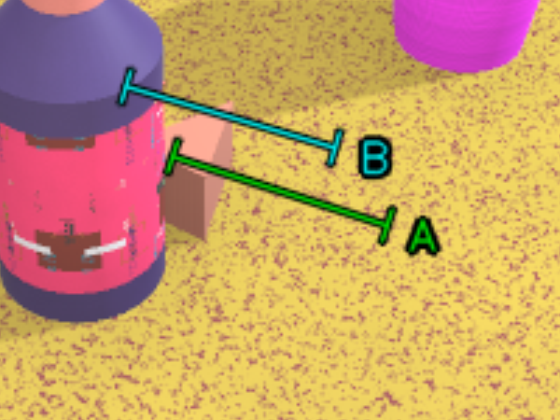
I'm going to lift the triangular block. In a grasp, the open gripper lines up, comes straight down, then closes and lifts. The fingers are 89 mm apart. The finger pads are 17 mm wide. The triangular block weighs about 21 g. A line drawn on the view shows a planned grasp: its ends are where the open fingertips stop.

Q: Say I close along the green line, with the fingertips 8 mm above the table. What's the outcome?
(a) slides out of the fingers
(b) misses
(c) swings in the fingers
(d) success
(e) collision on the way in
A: d
